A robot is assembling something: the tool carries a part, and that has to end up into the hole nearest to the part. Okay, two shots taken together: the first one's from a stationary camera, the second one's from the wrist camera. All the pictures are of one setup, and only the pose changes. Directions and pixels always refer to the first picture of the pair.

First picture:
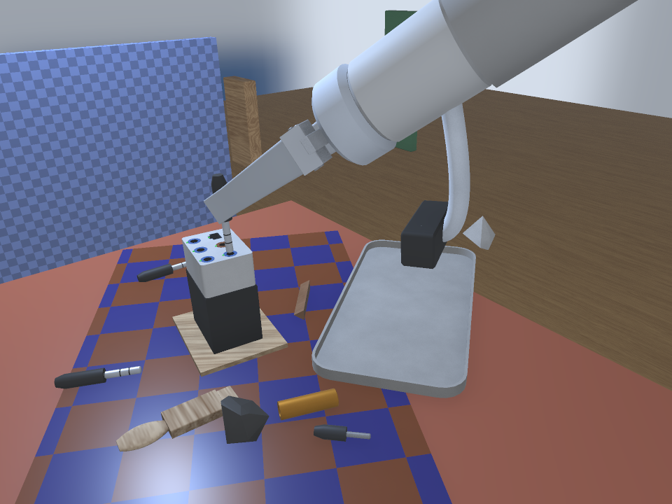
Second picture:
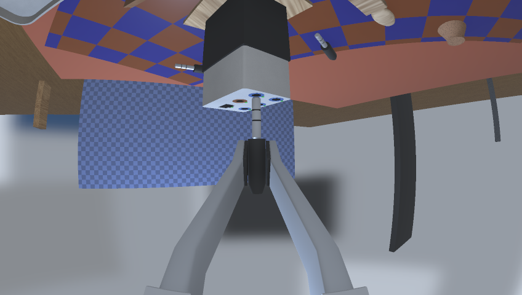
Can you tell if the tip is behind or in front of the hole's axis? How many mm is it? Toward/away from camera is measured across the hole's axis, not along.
behind, 0.2 mm
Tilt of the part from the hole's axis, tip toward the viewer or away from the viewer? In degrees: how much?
toward, 2°
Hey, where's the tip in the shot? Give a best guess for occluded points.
(230, 251)

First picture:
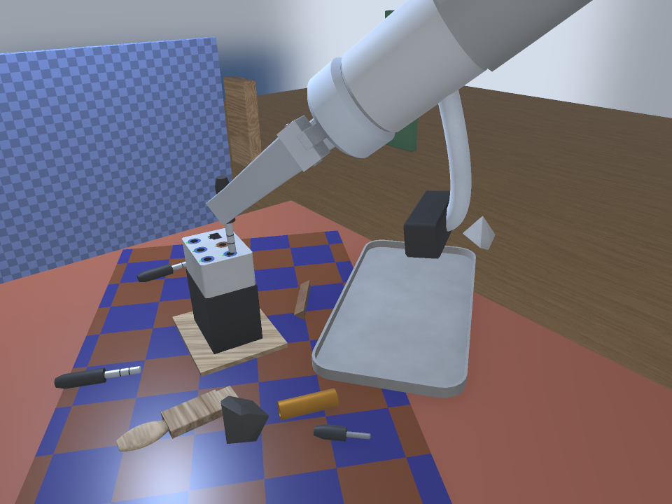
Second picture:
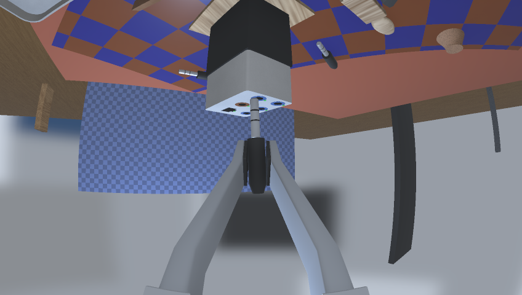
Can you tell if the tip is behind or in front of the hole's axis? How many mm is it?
behind, 2.6 mm
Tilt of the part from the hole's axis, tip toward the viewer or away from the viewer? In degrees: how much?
away, 2°
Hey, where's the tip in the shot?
(232, 251)

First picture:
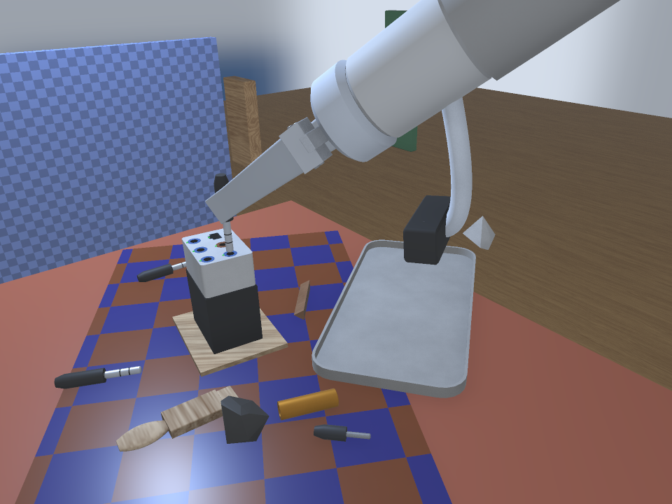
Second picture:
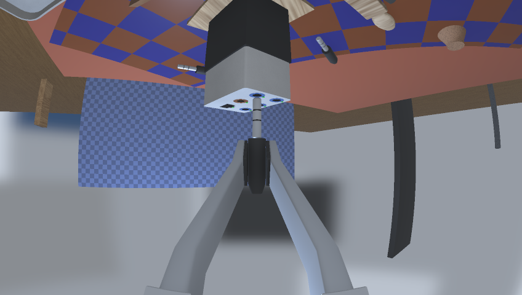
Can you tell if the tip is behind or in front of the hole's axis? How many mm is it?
0.0 mm
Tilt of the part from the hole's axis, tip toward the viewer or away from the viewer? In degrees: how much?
0°
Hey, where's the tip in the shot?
(230, 251)
